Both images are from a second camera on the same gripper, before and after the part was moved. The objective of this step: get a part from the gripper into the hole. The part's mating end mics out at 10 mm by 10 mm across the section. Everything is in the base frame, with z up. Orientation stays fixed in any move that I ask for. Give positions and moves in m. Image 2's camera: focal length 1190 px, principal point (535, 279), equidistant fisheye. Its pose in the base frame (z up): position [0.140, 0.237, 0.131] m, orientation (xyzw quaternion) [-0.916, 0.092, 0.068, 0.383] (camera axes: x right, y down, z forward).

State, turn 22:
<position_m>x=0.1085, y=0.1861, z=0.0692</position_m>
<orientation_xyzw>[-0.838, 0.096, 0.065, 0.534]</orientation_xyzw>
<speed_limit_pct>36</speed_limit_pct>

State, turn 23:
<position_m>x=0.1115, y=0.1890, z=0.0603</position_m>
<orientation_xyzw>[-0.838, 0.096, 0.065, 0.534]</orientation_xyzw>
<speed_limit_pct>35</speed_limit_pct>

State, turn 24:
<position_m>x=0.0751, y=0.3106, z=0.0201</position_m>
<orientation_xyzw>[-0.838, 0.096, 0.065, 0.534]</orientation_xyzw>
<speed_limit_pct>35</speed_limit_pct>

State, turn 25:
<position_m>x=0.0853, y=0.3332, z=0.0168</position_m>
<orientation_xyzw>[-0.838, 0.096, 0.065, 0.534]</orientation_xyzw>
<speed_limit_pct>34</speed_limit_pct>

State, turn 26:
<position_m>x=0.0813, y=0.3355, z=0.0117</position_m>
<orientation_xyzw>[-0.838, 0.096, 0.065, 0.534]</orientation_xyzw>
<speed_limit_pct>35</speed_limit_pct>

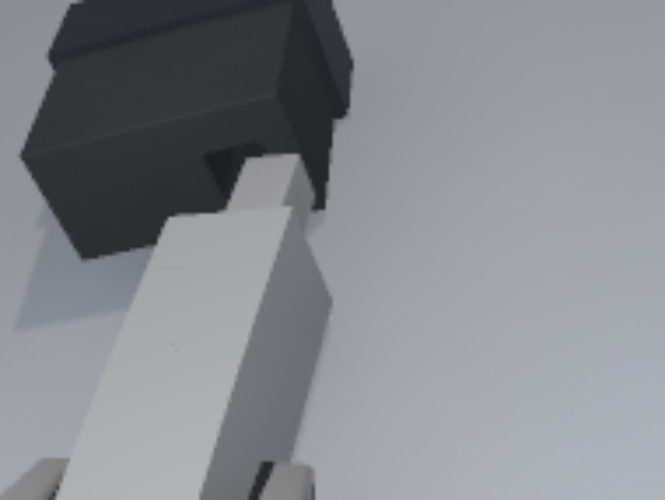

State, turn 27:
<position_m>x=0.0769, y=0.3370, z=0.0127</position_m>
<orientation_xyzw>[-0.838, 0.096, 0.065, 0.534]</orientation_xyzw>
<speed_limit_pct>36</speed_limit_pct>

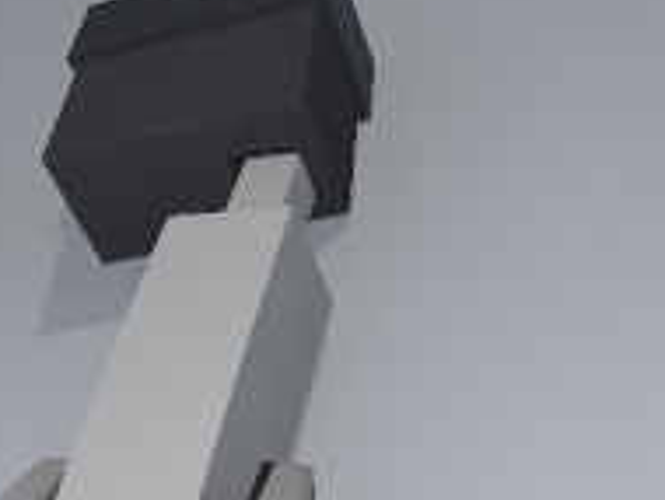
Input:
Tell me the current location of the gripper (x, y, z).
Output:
x=0.0769, y=0.3370, z=0.0127
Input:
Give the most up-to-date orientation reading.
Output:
[-0.838, 0.096, 0.065, 0.534]
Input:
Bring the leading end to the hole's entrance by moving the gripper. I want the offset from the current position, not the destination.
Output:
x=-0.0032, y=0.0026, z=-0.0013
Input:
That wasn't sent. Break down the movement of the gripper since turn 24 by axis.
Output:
x=0.0018, y=0.0264, z=-0.0074
